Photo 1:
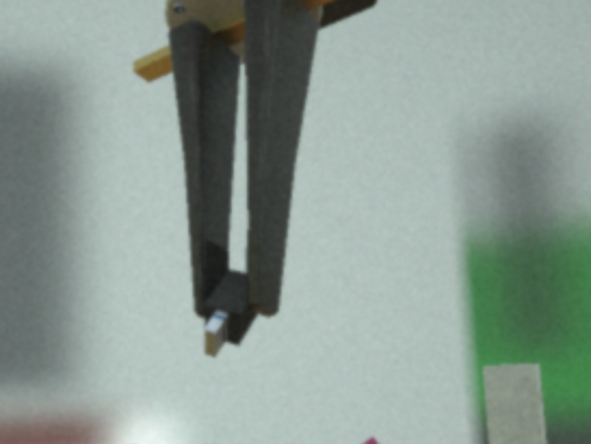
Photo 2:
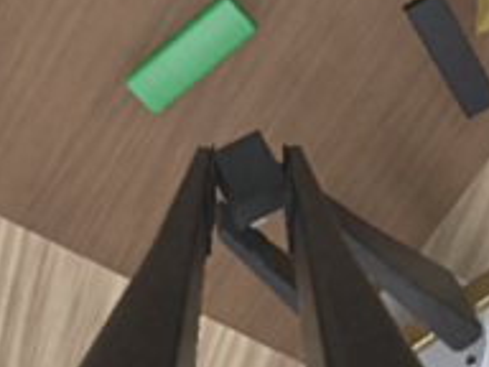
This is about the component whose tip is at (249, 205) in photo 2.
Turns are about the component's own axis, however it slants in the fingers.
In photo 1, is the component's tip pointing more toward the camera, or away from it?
Toward

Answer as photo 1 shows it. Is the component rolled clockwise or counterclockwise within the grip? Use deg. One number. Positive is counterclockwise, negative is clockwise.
-27.4
